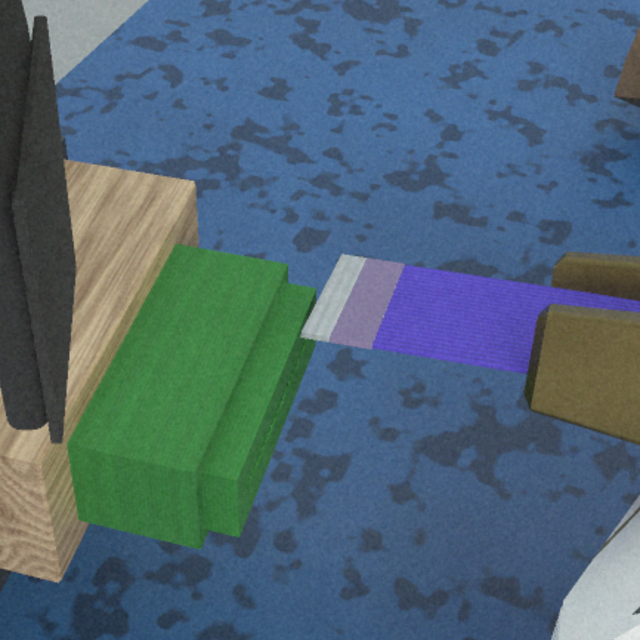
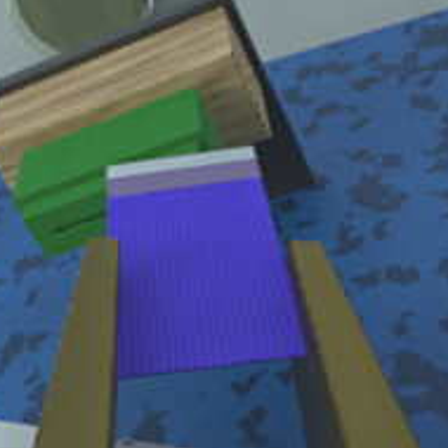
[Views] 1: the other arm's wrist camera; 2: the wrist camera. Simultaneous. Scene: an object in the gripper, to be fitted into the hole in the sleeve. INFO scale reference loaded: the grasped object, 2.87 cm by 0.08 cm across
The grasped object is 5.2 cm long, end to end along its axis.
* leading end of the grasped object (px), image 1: (322, 293)
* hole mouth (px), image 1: (280, 406)
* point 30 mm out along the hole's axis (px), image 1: (489, 450)
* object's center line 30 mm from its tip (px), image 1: (527, 326)
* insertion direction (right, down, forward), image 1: [-0.95, -0.18, 0.26]
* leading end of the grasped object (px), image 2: (179, 157)
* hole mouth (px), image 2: (119, 209)
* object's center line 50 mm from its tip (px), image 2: (206, 356)
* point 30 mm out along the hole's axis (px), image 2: (115, 318)
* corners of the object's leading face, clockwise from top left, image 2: (109, 166), (250, 146), (250, 149), (110, 169)
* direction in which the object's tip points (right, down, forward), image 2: [-0.01, -0.46, 0.89]
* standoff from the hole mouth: 2 mm
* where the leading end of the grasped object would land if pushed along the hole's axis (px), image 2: (179, 153)
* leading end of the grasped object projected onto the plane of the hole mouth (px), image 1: (311, 291)

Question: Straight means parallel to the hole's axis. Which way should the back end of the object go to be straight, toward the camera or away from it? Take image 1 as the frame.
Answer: Toward the camera, by 2°.

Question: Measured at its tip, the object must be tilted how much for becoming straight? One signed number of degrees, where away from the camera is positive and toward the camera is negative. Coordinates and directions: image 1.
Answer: +2°

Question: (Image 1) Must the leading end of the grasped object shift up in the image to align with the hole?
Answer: no

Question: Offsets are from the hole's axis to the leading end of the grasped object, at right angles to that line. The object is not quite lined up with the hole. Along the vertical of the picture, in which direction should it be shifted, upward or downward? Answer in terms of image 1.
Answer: Downward

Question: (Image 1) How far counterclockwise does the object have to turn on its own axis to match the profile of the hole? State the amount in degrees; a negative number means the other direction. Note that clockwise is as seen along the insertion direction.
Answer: 17

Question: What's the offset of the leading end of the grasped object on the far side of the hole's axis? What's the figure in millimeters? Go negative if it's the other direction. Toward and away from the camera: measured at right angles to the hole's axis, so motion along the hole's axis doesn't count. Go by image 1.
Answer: 7

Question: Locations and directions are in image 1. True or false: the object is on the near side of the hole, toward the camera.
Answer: False

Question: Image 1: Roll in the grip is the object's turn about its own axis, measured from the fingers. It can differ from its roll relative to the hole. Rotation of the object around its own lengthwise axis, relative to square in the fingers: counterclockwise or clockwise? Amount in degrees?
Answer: counterclockwise, 9°

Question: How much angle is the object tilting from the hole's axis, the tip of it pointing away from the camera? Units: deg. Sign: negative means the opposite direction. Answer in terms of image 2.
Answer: 1

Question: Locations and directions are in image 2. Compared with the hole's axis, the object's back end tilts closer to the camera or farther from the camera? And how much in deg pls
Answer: closer, 1°
